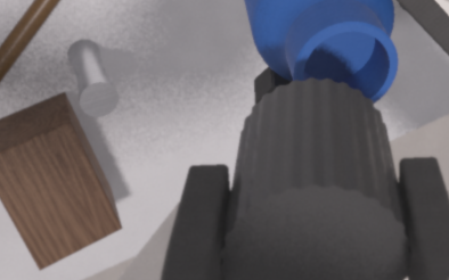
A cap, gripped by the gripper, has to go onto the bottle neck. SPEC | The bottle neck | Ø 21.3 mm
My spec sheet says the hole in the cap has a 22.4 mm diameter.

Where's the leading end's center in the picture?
(314, 143)

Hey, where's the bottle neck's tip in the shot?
(347, 70)

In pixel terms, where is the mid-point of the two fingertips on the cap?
(315, 193)

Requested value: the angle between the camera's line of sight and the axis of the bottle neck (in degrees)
34°

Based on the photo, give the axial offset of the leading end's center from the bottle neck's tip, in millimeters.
13.2 mm

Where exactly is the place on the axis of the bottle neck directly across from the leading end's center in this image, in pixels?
(364, 108)

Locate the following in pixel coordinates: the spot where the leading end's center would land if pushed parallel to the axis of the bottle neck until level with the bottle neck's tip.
(301, 102)

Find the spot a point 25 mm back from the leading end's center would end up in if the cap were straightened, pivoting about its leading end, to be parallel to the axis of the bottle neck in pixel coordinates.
(347, 246)

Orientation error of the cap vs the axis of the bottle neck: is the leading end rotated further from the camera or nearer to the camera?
Further

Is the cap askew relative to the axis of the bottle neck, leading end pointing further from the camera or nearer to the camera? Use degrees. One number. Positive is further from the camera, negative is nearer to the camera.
+6

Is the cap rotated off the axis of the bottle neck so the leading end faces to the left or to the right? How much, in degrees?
Right, 9°

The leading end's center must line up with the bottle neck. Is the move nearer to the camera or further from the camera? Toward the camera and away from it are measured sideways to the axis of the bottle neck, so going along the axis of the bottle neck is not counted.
Nearer
